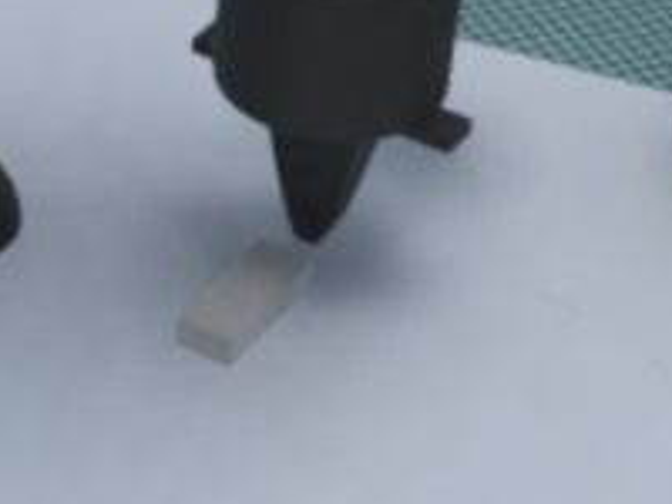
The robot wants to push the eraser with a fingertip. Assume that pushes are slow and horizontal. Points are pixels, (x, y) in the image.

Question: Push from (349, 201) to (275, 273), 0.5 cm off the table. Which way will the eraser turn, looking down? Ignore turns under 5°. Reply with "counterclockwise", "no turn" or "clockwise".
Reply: no turn
